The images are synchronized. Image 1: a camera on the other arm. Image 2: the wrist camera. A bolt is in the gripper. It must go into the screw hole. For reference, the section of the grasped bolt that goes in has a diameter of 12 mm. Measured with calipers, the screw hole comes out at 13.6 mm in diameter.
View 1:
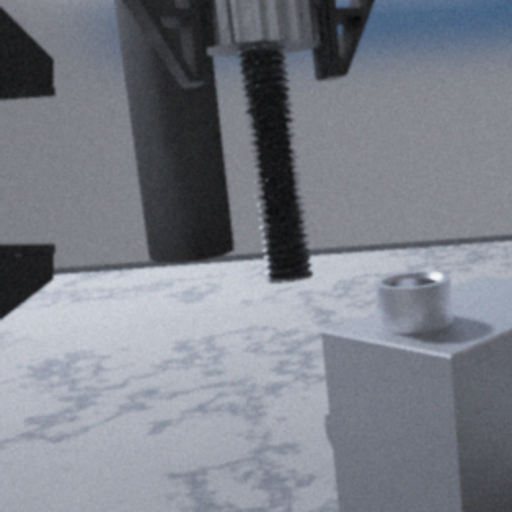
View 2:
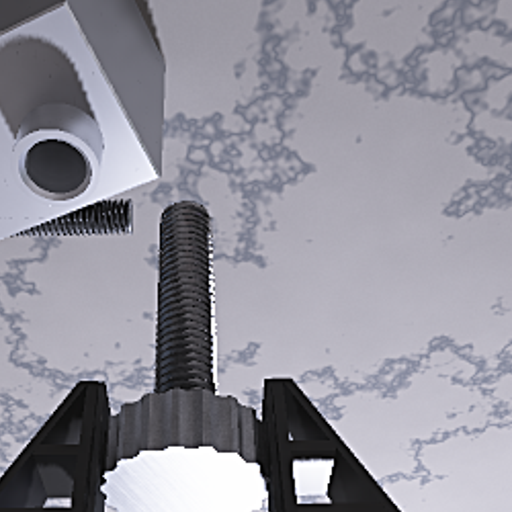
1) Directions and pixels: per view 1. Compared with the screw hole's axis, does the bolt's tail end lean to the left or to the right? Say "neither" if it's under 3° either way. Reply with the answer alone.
neither

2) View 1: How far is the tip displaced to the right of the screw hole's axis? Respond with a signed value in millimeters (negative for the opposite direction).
-30.5

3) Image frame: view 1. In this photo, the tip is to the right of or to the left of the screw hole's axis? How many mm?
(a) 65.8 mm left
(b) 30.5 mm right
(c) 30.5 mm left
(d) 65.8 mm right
c

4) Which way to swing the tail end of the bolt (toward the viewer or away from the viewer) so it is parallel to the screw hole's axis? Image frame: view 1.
toward
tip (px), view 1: (290, 279)
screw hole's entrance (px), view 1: (412, 279)
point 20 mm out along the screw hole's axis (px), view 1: (406, 203)
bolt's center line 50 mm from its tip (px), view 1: (265, 80)
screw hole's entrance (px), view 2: (55, 170)
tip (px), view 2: (186, 219)
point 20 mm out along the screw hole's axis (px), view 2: (43, 224)
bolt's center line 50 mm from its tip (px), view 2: (185, 400)
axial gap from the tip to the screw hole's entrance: 2.6 mm
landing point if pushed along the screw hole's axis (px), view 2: (186, 213)
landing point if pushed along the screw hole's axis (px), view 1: (291, 289)
